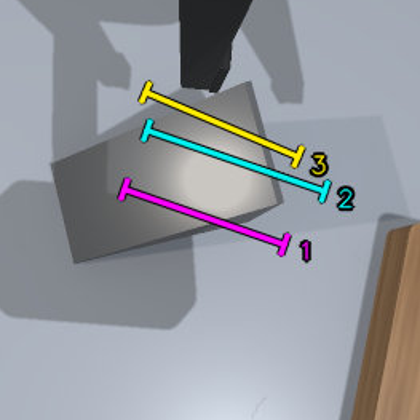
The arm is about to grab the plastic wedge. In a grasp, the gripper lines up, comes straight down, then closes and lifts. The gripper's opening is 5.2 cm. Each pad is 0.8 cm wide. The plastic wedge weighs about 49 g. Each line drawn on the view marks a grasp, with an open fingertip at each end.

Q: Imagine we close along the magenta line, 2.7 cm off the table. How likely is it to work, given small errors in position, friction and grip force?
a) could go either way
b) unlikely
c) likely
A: b
